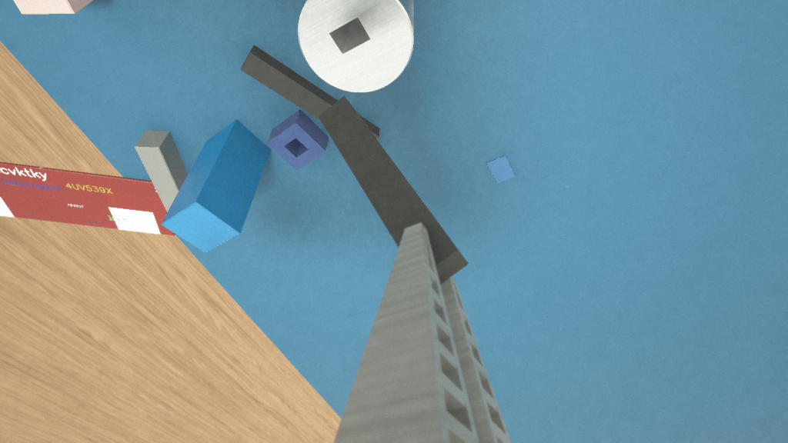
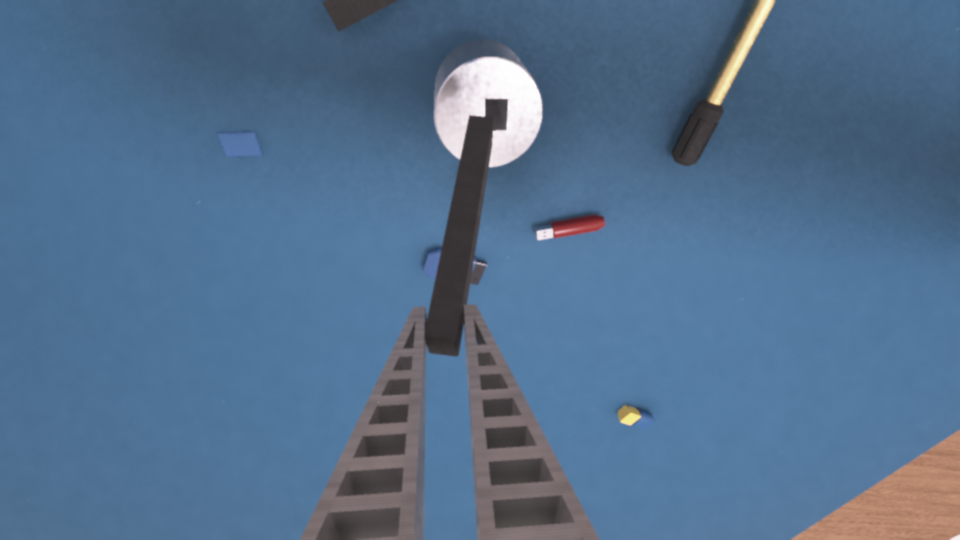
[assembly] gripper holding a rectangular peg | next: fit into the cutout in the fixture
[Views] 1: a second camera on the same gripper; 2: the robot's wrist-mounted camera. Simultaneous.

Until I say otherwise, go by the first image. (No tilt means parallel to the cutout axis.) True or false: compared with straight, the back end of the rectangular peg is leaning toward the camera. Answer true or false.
true
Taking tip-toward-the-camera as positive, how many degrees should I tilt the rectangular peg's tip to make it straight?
9 degrees
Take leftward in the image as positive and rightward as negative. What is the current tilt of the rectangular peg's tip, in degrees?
25°
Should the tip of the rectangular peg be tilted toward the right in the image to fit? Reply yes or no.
yes
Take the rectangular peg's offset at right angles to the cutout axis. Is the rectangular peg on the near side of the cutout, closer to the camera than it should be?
No
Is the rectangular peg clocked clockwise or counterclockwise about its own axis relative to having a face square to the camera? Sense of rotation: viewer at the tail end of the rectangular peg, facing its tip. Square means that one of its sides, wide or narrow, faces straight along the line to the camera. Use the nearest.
Counterclockwise
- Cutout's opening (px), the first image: (349, 36)
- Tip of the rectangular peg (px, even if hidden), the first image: (336, 113)
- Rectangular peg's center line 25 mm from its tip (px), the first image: (357, 143)
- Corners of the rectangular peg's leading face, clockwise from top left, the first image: (319, 115), (343, 96), (353, 110), (330, 128)
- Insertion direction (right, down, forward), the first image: [0.03, -0.72, 0.69]
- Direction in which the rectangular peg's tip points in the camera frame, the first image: [-0.41, -0.65, 0.64]
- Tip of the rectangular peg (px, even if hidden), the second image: (481, 129)
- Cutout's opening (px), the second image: (496, 115)
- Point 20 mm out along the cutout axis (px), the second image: (500, 128)
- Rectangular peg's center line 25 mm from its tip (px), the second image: (473, 174)
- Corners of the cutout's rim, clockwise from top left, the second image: (485, 98), (508, 98), (506, 130), (484, 130)
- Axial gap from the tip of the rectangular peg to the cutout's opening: 45.6 mm
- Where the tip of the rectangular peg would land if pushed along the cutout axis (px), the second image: (474, 98)
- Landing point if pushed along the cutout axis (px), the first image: (347, 63)
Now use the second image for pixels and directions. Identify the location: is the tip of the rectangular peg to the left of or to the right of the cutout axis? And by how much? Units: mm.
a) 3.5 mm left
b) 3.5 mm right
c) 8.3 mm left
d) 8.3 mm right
c
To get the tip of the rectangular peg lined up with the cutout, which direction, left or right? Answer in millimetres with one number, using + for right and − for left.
8.3
